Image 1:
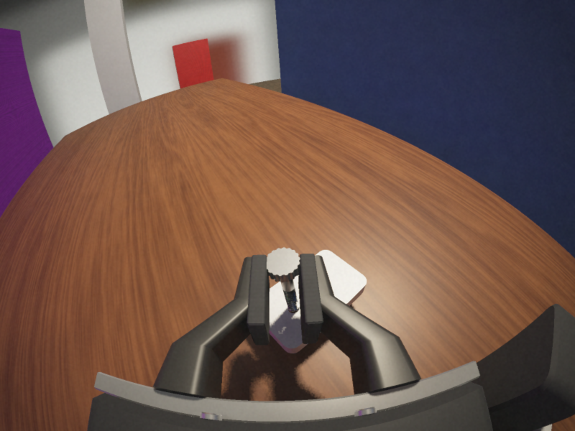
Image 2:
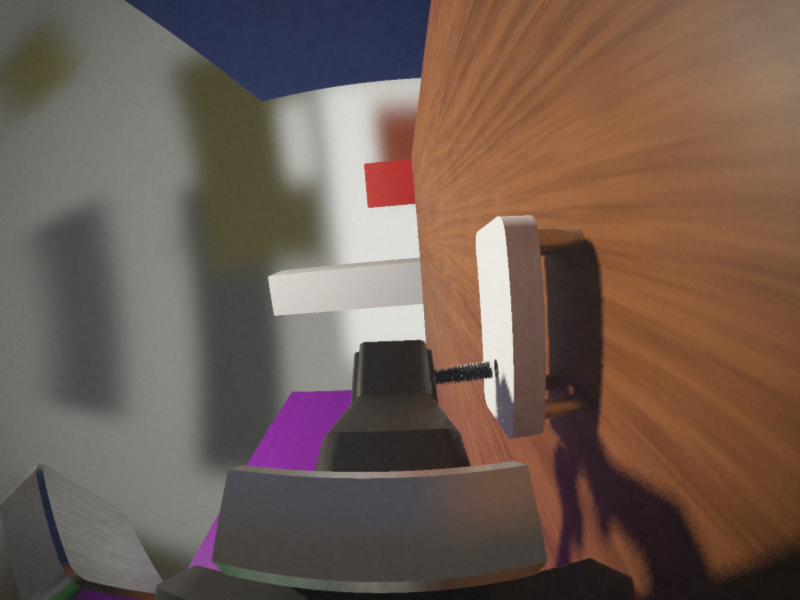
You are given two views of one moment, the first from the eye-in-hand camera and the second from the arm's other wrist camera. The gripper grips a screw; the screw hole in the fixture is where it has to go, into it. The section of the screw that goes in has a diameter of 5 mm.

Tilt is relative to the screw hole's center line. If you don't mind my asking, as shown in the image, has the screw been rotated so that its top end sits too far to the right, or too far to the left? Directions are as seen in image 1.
Its top end sits 4° too far to the left.
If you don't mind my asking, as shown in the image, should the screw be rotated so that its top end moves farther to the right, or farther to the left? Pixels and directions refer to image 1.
Its top end should move 4° farther to the right.
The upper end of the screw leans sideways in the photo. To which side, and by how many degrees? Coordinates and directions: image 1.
Left, 4°
